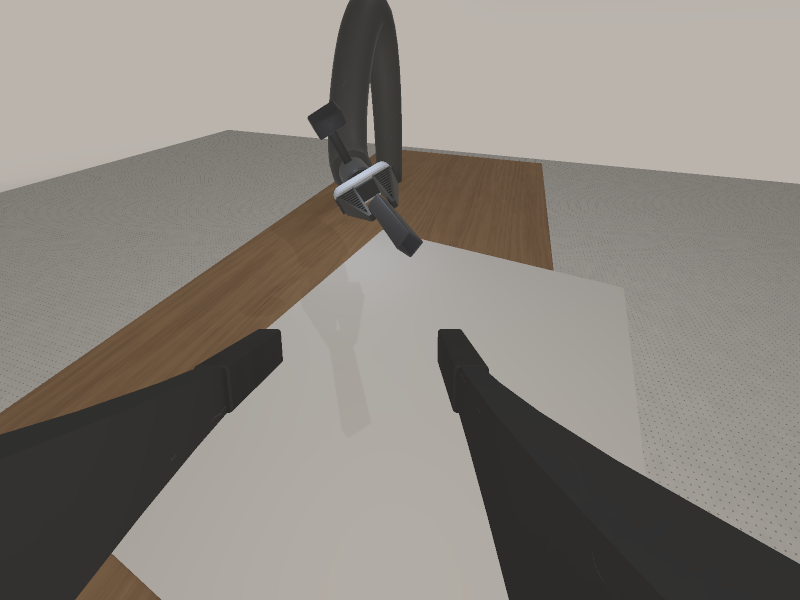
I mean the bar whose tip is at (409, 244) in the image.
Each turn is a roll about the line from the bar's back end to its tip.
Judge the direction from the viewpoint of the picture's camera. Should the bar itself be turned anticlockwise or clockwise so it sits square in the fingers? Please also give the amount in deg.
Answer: clockwise, 25 degrees
